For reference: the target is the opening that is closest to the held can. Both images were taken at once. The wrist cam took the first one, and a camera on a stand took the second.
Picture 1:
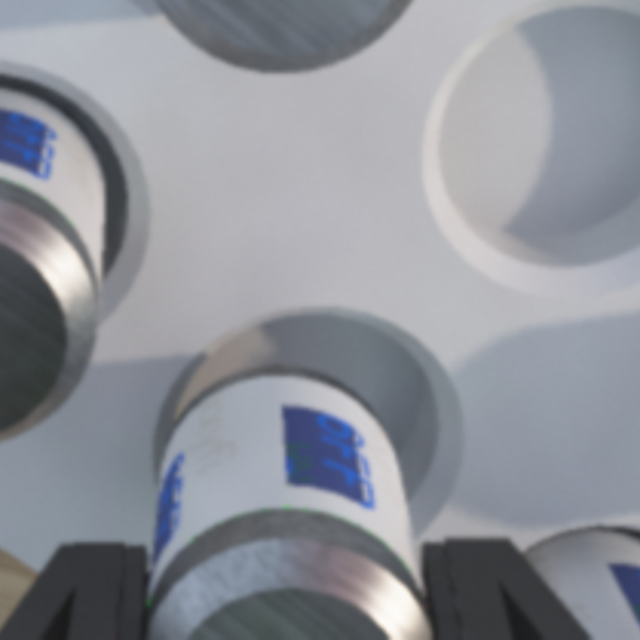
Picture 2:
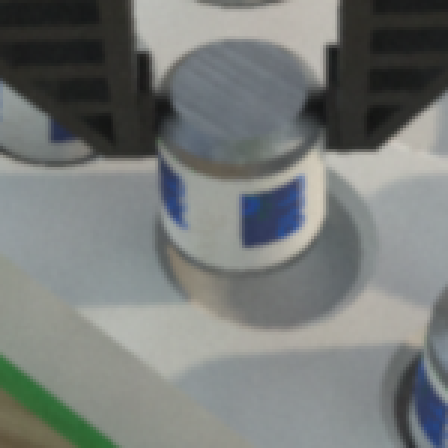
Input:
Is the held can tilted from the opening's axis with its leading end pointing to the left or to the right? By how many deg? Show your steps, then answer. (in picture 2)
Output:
Leading end at (243, 225)
20 mm back along its center line: (239, 119)
If it were straight, that would be at (254, 127)
The difference has a component of 16.0 px to the left
At about 8.36 px/mm, that's 16.0 / 8.36 = 1.9 mm
Its rear end leans asin(1.9 / 20) = 5° that way, so its leading end points to the right
=> 5° right
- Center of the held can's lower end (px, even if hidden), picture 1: (278, 459)
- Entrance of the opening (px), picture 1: (309, 448)
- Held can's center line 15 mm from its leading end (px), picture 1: (284, 583)
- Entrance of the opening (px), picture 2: (266, 238)
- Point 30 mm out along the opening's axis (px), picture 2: (286, 89)
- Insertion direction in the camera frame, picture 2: [-0.02, 0.56, 0.83]
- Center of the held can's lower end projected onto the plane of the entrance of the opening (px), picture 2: (242, 234)
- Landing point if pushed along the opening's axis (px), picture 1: (275, 445)
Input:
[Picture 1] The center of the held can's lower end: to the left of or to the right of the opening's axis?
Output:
Left
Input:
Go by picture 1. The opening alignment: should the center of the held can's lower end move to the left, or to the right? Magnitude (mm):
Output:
2.9 mm right
